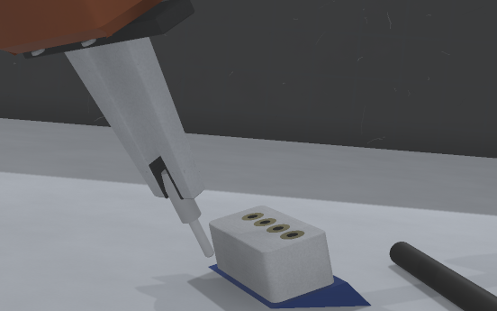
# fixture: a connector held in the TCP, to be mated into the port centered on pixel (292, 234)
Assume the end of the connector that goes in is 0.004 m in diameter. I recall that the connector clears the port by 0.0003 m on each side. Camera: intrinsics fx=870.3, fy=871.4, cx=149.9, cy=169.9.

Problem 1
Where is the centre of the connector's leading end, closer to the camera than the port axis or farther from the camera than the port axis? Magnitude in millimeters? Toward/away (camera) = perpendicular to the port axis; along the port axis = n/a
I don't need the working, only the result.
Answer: 10 mm closer

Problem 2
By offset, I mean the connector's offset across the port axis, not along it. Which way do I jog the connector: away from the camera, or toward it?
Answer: away

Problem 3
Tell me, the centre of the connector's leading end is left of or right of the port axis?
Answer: Left

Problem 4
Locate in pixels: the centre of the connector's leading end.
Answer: (210, 255)

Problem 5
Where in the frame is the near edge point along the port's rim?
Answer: (292, 236)

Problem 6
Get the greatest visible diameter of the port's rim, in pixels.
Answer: 12

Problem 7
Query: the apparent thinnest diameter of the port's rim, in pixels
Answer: 4

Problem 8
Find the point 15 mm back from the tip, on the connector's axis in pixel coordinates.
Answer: (194, 223)

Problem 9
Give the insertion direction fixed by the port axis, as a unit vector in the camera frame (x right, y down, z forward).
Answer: [0.21, 0.95, 0.22]

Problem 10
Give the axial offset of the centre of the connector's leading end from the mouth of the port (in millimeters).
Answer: 2

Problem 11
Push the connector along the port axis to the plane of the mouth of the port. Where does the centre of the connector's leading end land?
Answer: (211, 258)
